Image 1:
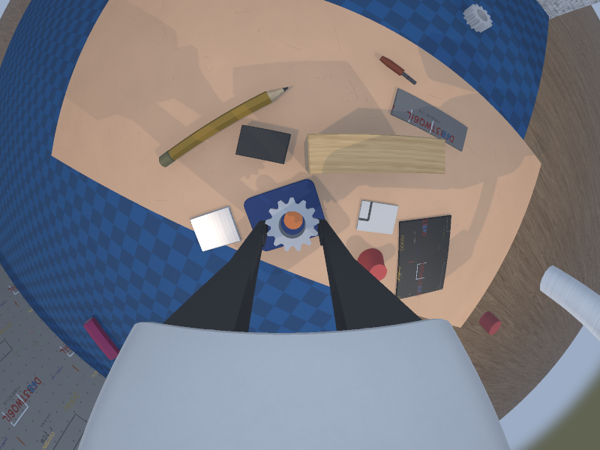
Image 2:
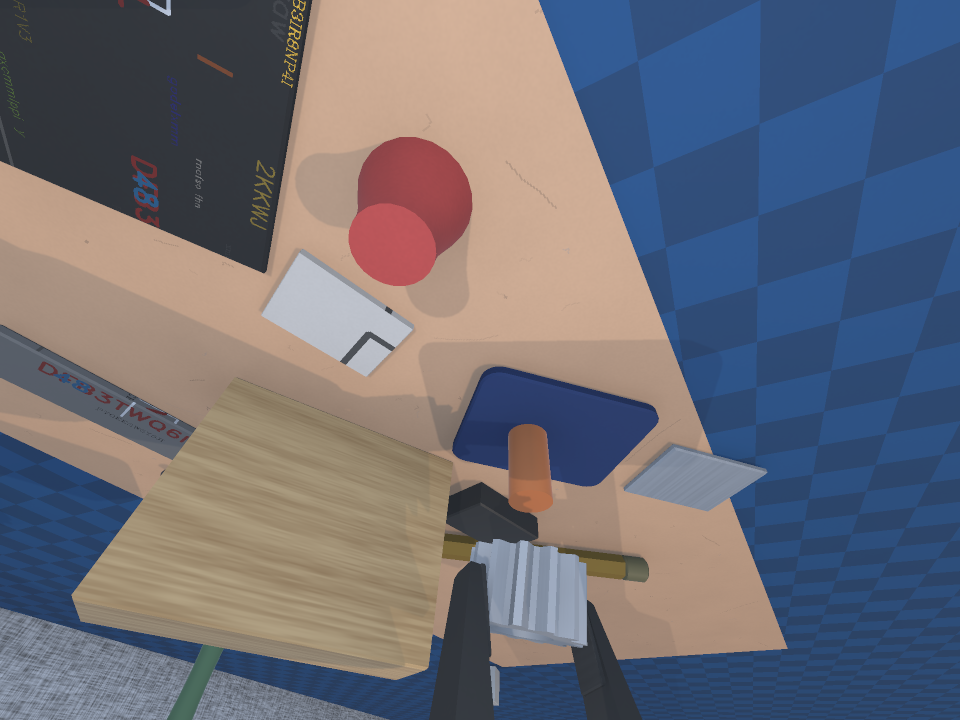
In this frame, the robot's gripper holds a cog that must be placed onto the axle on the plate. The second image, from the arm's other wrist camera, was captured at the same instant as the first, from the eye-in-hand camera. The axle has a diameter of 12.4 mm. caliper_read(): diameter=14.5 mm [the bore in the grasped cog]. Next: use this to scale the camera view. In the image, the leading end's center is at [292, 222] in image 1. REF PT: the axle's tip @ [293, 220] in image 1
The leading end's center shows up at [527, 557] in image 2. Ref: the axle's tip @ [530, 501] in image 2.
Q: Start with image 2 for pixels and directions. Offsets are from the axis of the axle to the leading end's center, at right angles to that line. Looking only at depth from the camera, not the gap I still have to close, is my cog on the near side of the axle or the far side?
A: It's on the far side.
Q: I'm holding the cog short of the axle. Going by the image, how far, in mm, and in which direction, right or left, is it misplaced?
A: 1.4 mm, left
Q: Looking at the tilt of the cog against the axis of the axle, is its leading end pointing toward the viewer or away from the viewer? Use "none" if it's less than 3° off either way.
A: Toward
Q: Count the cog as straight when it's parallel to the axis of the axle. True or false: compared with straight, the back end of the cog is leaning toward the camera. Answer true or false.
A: false
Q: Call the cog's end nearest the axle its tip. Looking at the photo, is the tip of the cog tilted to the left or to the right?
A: To the right.
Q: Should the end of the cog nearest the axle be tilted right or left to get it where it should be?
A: left
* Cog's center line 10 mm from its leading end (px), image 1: [292, 224]
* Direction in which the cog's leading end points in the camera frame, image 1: [-0.02, -0.08, 1.00]
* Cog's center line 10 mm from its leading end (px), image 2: [524, 602]
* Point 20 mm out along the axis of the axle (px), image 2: [534, 579]
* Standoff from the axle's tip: 14.3 mm
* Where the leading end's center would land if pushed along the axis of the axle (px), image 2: [525, 505]
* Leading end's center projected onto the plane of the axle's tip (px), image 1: [293, 217]
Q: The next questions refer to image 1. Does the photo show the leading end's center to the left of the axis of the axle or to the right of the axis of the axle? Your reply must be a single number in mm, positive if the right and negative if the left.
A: -0.1
